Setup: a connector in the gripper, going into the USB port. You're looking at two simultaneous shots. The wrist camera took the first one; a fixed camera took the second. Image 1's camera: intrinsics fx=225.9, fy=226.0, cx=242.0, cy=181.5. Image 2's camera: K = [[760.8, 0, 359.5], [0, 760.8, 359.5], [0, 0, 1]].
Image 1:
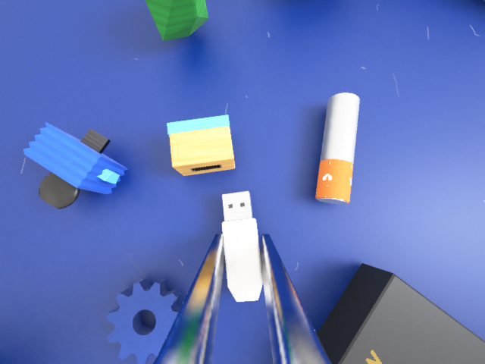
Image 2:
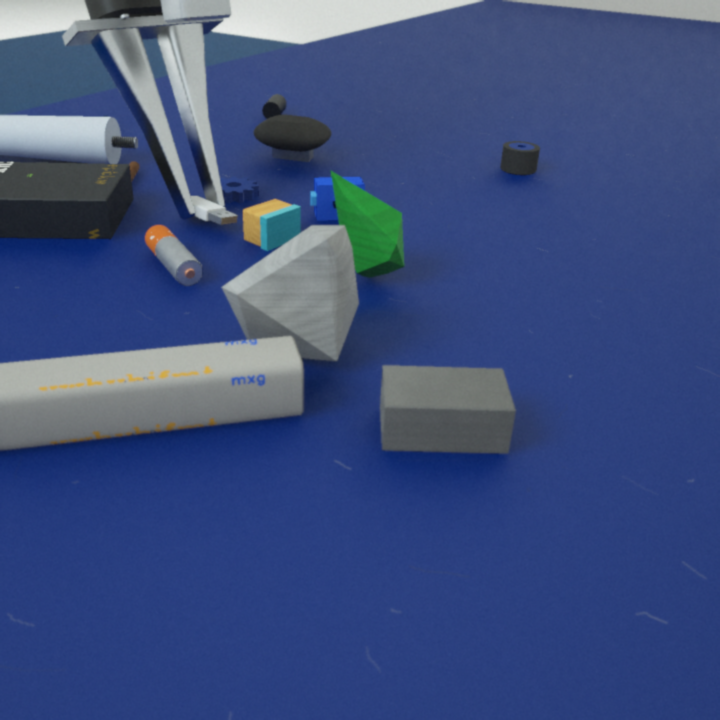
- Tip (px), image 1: (235,193)
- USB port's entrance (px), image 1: (206,168)
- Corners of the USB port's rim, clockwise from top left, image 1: (191,168), (219,164), (220,167), (193,171)
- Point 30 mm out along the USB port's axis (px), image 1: (214,235)
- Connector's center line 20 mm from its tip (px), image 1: (240,238)
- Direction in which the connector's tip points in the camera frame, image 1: [-0.11, -0.98, 0.18]
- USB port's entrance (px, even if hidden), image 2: (260,219)
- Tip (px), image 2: (229,220)
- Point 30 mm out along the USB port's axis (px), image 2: (225,205)
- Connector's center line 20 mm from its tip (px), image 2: (207,210)
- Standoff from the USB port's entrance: 13.1 mm
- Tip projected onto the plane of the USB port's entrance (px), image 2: (244,226)
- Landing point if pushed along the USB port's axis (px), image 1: (232,165)

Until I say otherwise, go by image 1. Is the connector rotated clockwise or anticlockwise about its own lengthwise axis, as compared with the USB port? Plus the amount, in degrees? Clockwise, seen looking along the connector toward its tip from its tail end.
9 degrees anticlockwise

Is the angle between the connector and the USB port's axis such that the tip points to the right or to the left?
Right

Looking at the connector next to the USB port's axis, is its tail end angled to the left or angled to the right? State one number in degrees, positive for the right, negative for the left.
-2

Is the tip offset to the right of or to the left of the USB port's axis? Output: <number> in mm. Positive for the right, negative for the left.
11.7

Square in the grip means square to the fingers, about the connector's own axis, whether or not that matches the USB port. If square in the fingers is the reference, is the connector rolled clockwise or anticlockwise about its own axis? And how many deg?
9 degrees anticlockwise

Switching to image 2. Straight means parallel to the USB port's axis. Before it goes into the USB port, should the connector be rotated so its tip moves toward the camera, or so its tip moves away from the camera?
It should be rotated so its tip moves away from the camera.

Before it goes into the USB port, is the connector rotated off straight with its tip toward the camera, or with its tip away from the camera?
It's rotated with its tip toward the camera.
